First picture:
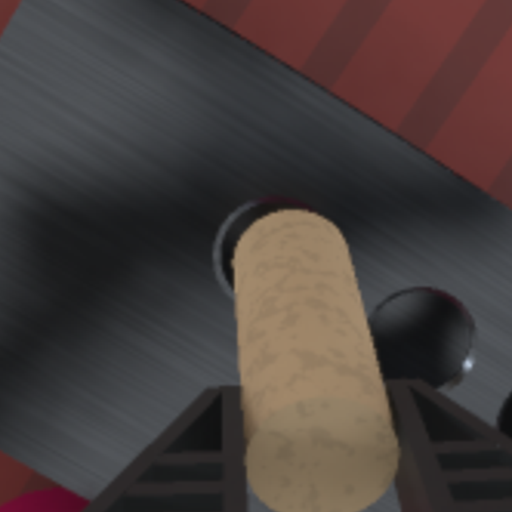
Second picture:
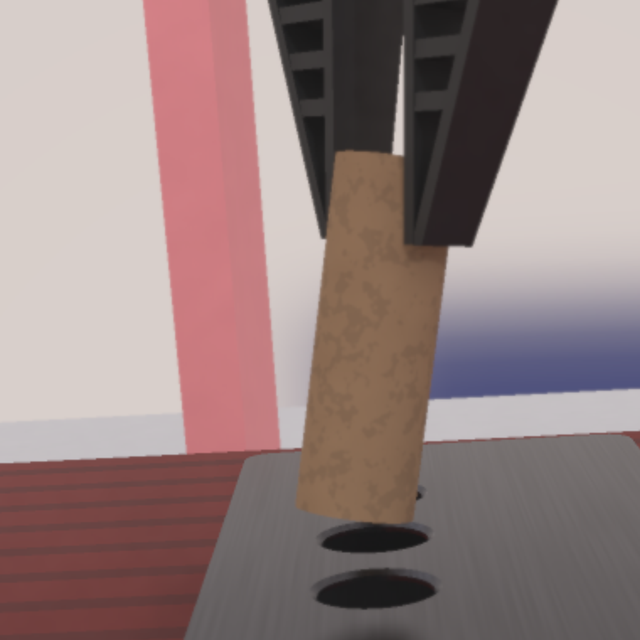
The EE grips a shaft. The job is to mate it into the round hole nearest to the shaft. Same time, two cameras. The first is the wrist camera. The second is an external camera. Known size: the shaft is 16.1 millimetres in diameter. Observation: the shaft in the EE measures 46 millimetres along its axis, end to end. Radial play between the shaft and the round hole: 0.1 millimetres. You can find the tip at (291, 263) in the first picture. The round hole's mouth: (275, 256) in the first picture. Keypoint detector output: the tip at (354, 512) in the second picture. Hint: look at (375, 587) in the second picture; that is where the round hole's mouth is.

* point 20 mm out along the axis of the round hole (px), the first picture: (282, 292)
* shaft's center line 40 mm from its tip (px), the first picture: (317, 427)
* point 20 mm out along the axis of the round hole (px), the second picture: (367, 444)
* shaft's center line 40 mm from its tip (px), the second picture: (391, 209)
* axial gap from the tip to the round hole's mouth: 11 mm
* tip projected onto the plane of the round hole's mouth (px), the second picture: (359, 587)
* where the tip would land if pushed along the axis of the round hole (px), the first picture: (287, 246)
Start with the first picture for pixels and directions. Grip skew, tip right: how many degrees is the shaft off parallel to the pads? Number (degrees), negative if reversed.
-0.3
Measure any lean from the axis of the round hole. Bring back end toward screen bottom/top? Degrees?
Toward screen top, 12.7°
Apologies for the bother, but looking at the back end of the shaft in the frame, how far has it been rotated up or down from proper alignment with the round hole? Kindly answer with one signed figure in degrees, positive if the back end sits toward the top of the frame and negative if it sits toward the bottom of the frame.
-12.7°
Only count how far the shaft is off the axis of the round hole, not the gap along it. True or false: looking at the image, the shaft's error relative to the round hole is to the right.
True
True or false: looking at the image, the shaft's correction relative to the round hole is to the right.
False
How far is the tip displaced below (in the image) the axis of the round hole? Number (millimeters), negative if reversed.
-2
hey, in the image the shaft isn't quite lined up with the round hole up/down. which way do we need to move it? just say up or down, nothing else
down
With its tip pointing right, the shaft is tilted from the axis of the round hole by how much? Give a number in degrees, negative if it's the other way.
-0.8
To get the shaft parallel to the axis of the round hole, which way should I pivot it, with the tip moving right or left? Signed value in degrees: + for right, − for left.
+0.8
